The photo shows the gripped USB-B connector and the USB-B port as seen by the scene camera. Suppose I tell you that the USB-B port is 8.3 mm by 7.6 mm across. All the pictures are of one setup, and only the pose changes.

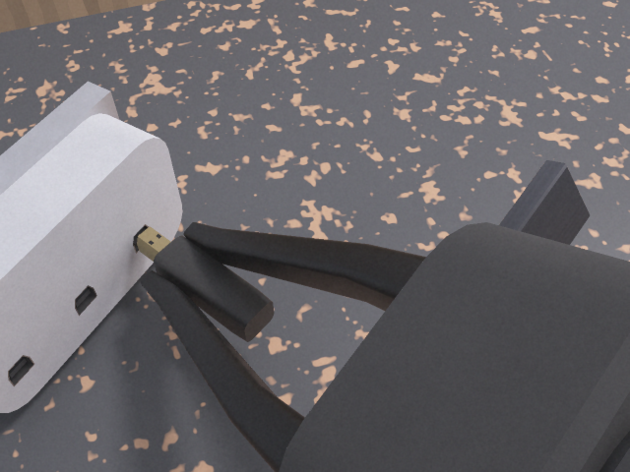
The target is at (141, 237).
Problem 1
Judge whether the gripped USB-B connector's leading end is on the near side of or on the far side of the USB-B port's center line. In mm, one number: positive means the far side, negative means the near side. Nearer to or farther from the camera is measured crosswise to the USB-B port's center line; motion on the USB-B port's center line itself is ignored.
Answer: -1.4
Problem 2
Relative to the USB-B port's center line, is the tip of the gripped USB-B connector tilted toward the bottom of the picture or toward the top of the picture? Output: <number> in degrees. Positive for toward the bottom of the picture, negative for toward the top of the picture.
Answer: -8
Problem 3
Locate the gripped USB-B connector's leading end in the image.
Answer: (145, 237)

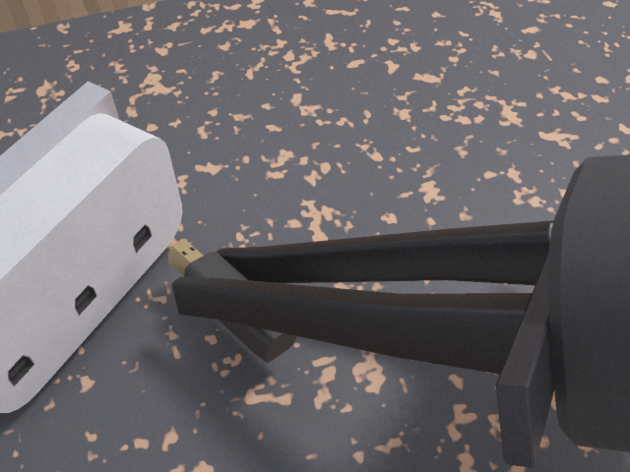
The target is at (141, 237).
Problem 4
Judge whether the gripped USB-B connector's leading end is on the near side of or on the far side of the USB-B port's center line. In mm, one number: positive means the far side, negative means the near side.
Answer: 4.1
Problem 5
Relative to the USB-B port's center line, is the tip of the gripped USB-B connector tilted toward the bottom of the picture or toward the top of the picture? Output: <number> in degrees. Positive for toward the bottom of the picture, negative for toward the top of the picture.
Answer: -13
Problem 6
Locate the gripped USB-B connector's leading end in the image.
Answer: (177, 249)

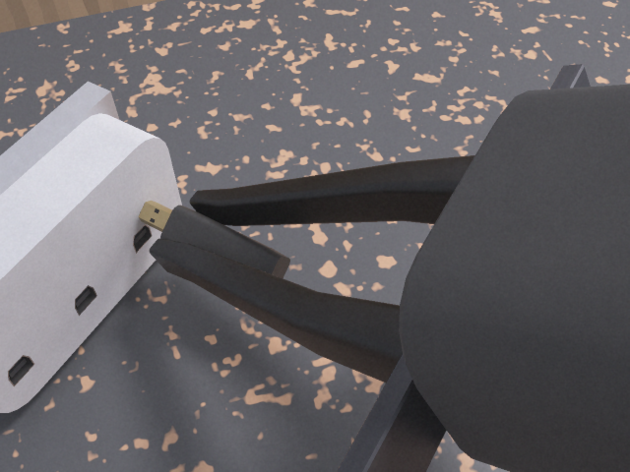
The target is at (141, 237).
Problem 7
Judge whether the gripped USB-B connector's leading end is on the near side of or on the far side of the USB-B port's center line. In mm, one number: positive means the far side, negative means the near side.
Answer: -5.6
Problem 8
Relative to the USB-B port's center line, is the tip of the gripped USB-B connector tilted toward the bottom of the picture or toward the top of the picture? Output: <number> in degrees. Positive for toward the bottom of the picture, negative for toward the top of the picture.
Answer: 0
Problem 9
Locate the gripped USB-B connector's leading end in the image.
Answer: (146, 211)

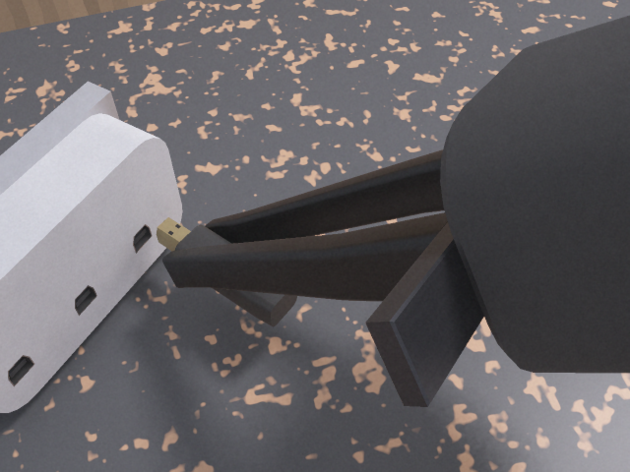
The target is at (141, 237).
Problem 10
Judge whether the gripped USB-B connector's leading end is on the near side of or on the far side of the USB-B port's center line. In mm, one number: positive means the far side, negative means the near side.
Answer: 0.4
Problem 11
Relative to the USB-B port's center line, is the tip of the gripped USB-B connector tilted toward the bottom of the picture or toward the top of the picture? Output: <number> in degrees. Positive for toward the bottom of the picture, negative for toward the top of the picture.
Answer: -5
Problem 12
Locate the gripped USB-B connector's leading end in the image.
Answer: (164, 228)

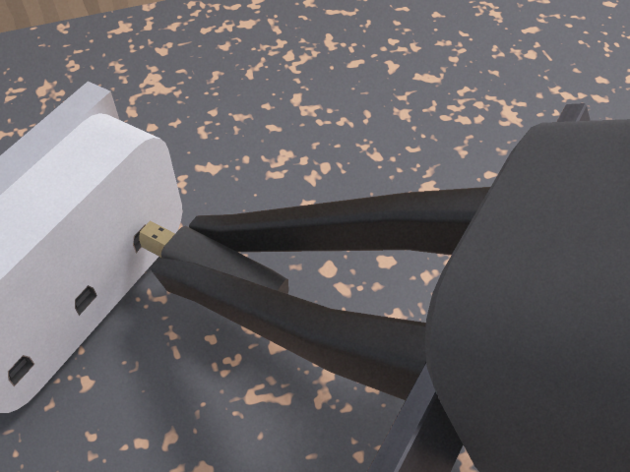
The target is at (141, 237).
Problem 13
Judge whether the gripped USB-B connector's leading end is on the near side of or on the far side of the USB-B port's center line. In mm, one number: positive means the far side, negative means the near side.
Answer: -3.8
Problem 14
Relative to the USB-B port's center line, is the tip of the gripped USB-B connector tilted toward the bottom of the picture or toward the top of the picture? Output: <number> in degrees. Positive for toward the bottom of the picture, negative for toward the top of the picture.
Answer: 0
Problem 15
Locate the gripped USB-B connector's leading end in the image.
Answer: (146, 232)
